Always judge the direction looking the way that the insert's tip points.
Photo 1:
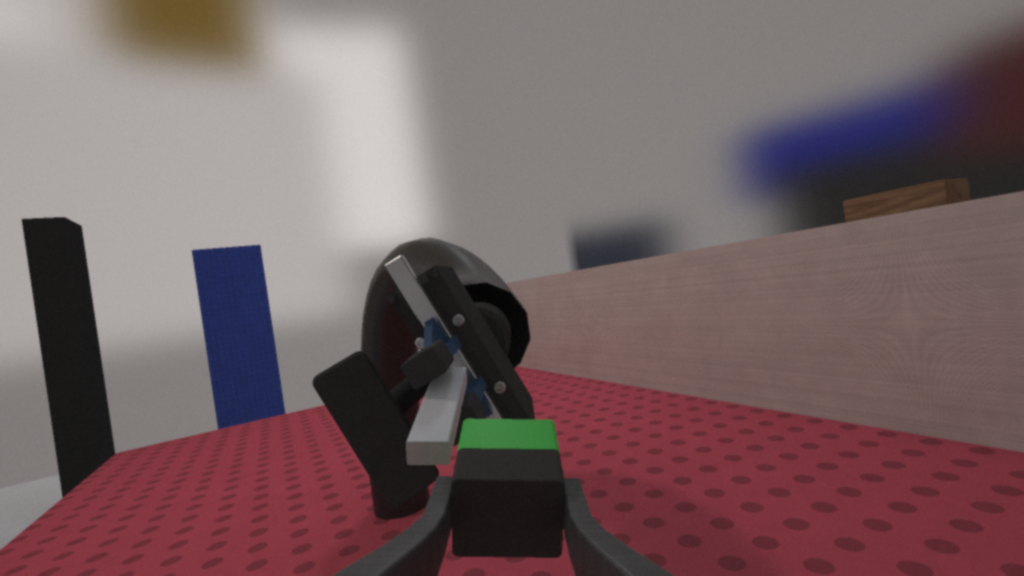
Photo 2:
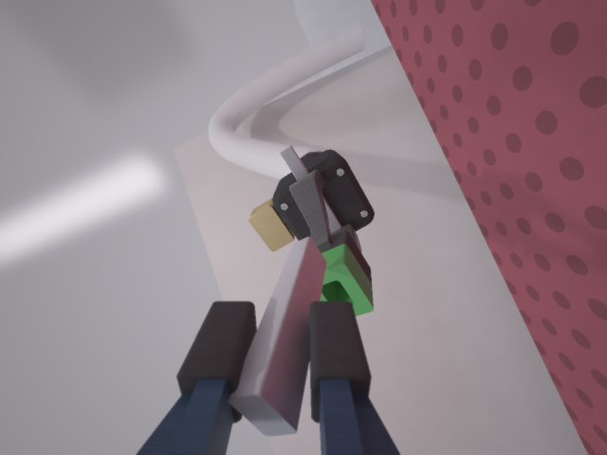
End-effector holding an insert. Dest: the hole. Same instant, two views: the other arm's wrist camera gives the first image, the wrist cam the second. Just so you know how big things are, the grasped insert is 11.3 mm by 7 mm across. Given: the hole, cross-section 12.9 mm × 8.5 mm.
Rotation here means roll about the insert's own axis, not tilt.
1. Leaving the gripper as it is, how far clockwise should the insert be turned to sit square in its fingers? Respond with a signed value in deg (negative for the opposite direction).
32
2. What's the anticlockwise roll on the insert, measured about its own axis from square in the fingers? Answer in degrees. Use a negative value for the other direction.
32
